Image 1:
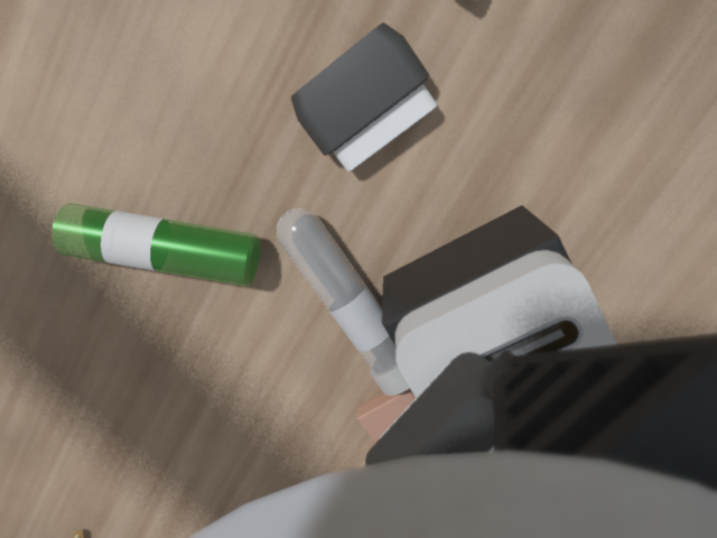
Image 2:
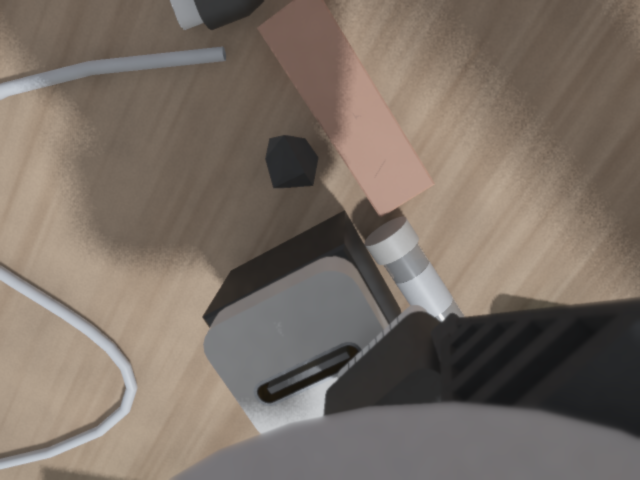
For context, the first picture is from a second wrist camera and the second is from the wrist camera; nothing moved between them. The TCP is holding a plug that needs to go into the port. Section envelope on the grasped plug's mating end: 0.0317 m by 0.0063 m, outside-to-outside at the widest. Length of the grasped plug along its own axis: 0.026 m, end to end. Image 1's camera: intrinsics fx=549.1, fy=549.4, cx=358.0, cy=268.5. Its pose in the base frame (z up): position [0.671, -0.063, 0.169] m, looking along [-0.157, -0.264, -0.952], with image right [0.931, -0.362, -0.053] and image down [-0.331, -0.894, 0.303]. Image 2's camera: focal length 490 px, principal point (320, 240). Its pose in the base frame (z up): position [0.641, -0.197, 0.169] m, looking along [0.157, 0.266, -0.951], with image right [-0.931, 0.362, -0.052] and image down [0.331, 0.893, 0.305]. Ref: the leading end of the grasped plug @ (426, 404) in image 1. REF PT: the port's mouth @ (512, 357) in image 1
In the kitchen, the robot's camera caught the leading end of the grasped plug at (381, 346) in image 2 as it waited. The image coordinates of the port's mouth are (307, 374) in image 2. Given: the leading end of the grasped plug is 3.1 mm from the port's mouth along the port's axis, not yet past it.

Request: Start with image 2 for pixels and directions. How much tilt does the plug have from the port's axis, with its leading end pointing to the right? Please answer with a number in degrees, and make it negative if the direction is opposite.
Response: 1.1
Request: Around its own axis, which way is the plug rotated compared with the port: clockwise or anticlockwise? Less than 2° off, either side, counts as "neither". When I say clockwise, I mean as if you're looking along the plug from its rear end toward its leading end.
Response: anticlockwise
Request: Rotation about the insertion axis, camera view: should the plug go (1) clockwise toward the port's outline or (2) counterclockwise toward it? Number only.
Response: 1
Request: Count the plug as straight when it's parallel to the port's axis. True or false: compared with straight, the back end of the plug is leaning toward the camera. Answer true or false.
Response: false
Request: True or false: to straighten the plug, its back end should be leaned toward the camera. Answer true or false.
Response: true
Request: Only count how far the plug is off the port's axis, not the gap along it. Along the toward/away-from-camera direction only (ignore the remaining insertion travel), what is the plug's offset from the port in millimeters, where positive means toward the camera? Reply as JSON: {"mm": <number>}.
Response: {"mm": 11.2}
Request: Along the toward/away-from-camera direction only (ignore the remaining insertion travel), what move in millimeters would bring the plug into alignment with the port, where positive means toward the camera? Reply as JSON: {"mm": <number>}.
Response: {"mm": -11.2}
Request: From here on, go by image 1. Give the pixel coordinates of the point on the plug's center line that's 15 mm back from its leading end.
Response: (433, 436)
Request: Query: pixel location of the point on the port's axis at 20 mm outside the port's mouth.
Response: (534, 403)
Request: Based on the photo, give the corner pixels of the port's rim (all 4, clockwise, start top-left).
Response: (444, 374), (571, 315), (582, 339), (457, 396)
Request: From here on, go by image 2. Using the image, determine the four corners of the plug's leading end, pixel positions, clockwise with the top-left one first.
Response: (334, 375), (414, 300), (432, 314), (351, 388)
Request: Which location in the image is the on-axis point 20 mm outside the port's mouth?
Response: (301, 422)
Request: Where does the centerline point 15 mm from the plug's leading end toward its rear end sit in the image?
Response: (384, 384)
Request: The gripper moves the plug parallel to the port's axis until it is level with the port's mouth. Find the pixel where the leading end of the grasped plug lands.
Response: (380, 340)
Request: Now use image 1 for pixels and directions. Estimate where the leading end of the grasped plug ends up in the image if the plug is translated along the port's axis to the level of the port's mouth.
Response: (426, 397)
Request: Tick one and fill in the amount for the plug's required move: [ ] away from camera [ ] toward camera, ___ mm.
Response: Toward camera, 4.9 mm
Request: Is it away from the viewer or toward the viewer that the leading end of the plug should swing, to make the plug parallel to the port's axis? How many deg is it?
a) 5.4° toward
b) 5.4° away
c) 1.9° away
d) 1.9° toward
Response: a
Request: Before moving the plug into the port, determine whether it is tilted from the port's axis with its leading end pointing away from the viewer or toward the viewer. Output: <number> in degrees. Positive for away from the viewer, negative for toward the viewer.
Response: 5.4
